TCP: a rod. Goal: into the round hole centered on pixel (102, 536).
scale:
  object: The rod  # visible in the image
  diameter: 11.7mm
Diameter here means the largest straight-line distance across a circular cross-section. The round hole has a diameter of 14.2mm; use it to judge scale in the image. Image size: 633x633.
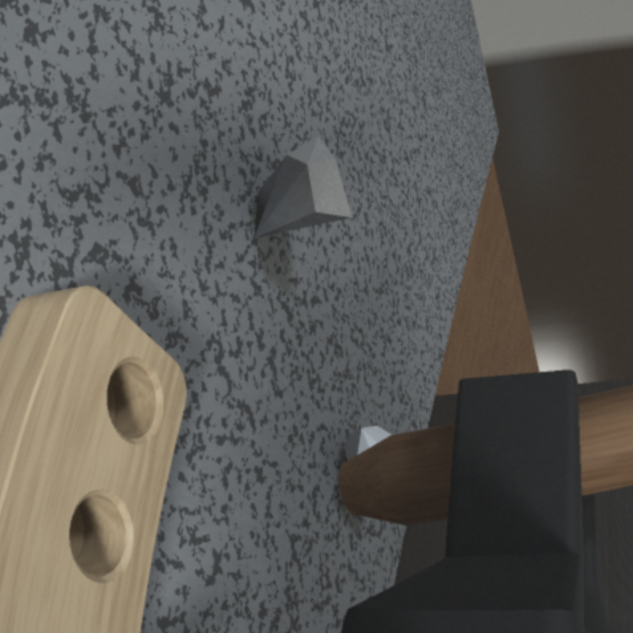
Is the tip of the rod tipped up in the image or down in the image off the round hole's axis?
down
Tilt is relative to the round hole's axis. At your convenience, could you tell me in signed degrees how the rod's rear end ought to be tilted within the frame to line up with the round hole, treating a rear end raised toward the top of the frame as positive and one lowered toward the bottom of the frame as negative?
-7°
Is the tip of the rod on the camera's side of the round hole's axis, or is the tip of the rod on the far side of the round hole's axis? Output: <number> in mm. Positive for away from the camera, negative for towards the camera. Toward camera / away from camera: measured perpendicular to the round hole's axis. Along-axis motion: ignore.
-6.0
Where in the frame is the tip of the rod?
[351, 488]
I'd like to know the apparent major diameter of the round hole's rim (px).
82 px
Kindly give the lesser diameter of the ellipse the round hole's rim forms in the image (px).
56 px
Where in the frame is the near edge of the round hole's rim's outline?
[73, 534]
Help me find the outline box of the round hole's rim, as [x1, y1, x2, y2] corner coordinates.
[73, 495, 129, 576]
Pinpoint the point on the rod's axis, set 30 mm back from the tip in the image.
[579, 446]
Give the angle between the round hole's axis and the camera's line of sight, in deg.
44°
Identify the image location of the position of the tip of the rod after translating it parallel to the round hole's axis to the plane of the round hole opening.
[79, 479]
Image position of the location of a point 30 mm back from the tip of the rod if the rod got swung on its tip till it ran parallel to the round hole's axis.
[583, 477]
